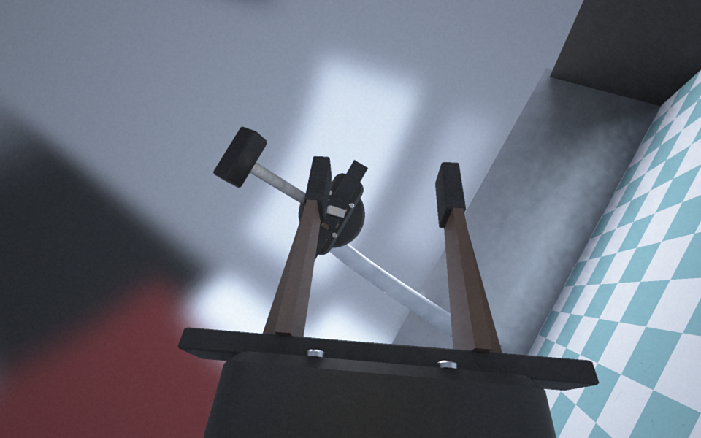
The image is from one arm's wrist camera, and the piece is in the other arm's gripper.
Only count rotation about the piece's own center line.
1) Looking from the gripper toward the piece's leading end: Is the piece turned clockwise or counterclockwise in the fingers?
Clockwise
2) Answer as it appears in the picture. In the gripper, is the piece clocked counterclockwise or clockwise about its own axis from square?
Counterclockwise
